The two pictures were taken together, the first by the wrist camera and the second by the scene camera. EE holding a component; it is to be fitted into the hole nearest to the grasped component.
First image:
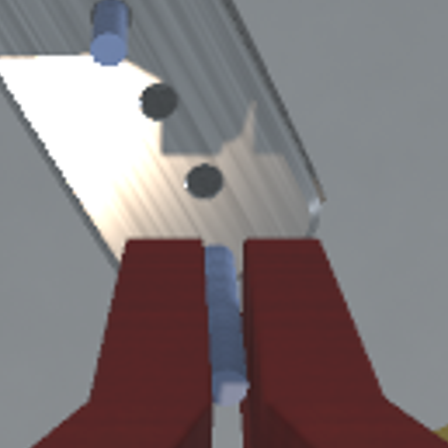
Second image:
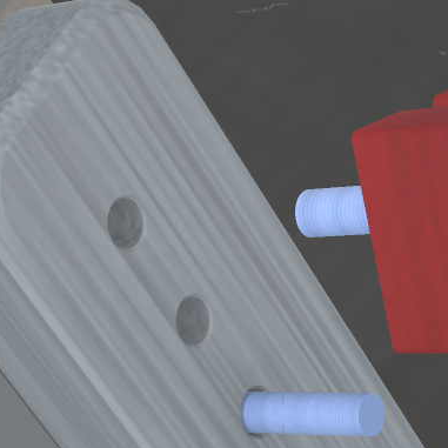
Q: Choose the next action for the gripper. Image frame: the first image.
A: It's lined up and straight, so push it straight in.
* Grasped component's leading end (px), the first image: x=216, y=259
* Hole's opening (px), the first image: x=204, y=182
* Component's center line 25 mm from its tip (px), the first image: x=225, y=380
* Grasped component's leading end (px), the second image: x=309, y=213
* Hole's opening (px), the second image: x=127, y=223
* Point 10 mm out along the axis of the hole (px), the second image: x=203, y=218
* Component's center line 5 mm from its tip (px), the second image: x=354, y=210
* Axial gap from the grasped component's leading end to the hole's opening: 23 mm
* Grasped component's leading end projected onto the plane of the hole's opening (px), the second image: x=127, y=224
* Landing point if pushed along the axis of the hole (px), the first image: x=204, y=181
